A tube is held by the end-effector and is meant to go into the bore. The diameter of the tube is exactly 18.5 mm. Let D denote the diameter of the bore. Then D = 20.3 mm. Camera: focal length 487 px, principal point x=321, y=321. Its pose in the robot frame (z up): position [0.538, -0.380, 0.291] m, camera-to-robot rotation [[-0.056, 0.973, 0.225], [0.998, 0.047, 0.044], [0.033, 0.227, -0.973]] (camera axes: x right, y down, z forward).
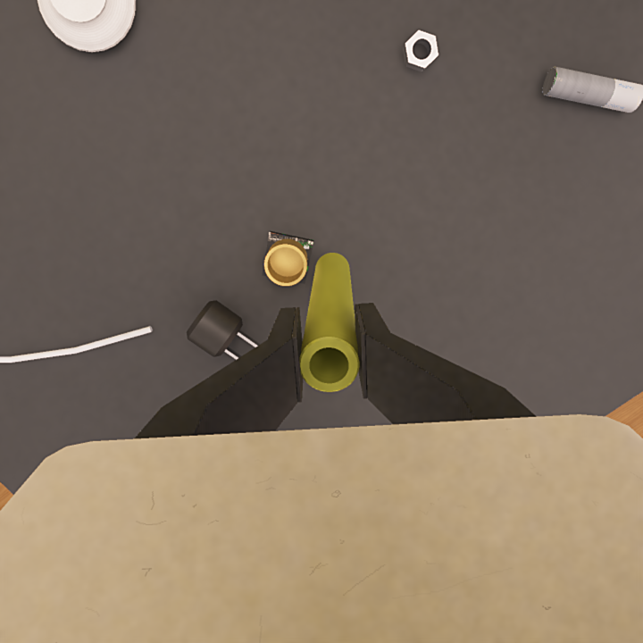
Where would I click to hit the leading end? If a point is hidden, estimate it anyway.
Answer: x=332, y=269

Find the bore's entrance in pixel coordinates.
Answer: x=285, y=265

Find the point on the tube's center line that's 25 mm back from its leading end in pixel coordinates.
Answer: x=332, y=281

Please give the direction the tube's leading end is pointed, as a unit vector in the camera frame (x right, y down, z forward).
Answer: [0.03, -0.34, 0.94]

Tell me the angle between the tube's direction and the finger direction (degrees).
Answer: 2

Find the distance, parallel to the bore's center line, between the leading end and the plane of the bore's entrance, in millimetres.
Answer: Can't tell exactly from nearly end-on: probably 0 to 12 mm. A look from the side would help.

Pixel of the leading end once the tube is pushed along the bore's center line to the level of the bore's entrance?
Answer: x=332, y=266

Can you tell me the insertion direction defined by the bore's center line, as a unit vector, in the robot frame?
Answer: [-0.11, 0.02, -0.99]

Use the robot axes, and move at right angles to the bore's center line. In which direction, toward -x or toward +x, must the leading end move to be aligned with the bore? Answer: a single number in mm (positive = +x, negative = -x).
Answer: 0.7

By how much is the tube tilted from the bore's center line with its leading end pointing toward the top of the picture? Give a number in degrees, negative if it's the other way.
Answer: 0

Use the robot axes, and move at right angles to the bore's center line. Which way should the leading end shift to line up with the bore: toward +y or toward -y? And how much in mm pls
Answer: 25.9 mm -y

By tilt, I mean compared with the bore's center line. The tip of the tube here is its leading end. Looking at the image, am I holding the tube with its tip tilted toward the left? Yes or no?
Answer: No

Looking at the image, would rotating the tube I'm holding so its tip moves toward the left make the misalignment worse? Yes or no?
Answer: No
